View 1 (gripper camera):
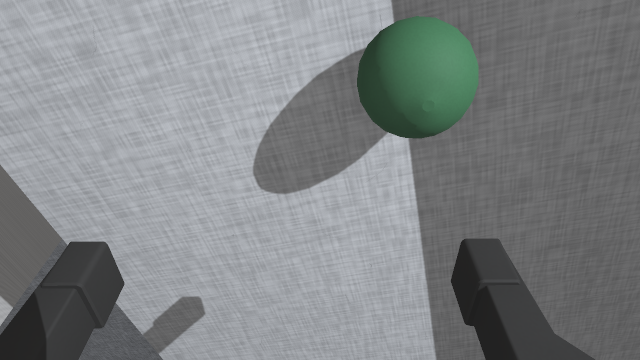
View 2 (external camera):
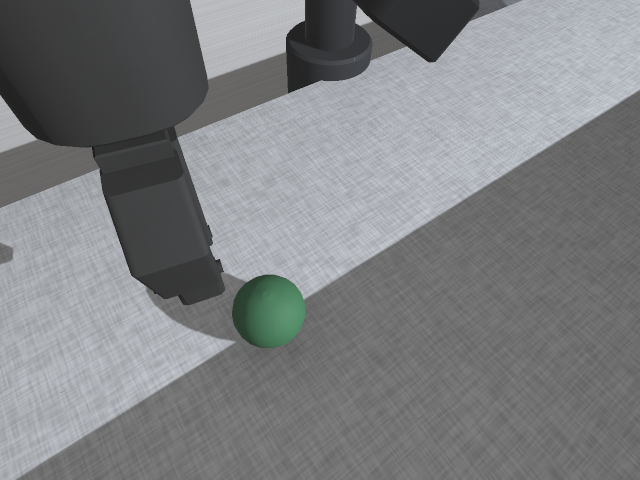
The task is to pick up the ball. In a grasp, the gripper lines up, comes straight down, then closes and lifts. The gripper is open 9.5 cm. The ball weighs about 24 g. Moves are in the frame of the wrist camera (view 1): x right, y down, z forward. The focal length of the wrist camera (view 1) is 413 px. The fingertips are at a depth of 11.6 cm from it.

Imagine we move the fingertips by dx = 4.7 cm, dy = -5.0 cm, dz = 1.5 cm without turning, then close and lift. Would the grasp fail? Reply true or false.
true

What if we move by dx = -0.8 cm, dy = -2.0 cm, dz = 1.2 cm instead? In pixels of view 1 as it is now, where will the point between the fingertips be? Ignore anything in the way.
(262, 191)

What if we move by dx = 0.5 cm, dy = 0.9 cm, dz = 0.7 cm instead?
(305, 289)
